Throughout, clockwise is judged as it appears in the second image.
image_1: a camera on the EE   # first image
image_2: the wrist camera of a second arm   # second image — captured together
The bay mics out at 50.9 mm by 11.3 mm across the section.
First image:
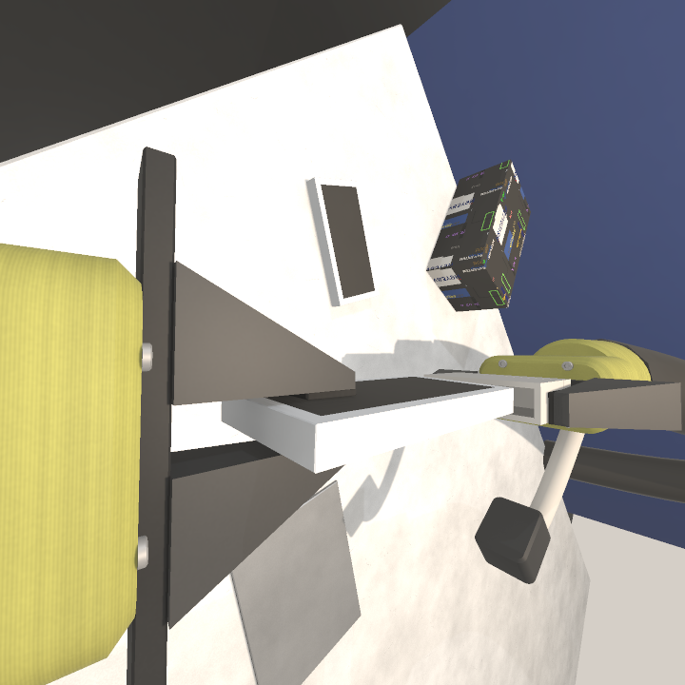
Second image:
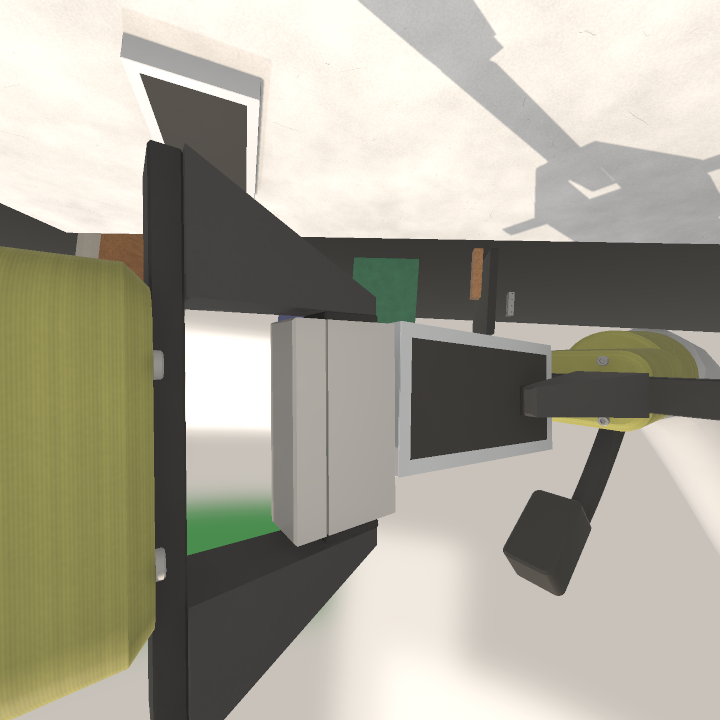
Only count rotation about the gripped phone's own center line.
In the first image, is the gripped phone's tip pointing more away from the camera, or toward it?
away
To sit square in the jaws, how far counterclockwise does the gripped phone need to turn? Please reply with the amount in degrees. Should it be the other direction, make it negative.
-3
